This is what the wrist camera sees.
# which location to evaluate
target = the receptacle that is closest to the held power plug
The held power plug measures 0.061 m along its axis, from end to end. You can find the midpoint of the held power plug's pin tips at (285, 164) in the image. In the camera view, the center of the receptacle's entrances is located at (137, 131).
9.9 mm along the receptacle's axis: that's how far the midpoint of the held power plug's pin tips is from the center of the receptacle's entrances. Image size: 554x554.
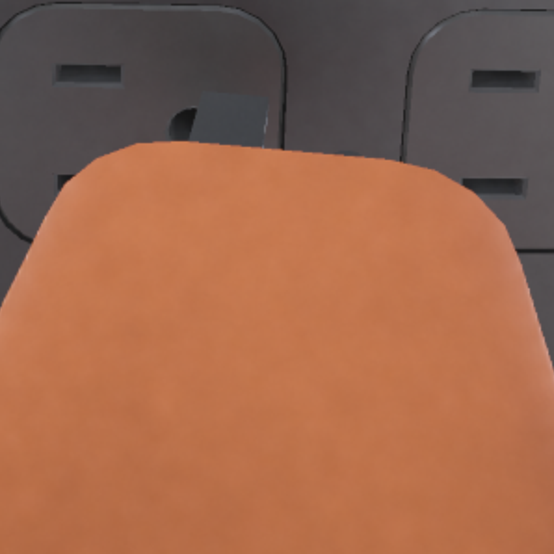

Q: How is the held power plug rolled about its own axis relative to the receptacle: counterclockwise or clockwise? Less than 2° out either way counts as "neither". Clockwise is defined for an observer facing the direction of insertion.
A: neither
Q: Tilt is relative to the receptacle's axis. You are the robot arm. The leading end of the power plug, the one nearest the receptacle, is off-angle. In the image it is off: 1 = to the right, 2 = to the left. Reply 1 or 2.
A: 1
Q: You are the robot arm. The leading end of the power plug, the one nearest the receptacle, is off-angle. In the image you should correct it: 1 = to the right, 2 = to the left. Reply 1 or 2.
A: 2
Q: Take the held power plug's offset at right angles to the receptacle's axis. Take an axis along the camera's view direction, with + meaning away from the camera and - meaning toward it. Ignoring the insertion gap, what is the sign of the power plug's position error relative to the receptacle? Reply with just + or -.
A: -
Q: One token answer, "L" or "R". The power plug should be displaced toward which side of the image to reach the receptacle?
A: L
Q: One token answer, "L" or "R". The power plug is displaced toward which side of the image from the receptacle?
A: R
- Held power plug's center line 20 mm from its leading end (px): (274, 298)
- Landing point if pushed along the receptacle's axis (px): (277, 116)
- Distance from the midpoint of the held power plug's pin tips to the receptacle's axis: 14.9 mm
